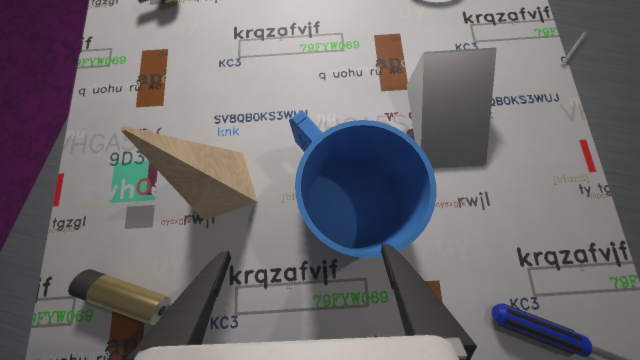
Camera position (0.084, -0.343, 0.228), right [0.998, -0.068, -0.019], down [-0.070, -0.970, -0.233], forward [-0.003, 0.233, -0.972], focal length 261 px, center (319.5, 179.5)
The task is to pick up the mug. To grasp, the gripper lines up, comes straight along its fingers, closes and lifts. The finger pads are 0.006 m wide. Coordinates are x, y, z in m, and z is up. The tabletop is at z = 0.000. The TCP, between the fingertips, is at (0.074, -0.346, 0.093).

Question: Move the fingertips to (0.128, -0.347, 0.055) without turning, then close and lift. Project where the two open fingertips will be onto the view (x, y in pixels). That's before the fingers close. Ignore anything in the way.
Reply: (334, 247) and (453, 241)

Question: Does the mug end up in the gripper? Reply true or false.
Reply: false

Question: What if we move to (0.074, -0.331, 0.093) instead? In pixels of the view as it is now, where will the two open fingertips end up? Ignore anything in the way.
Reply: (230, 224) and (377, 217)
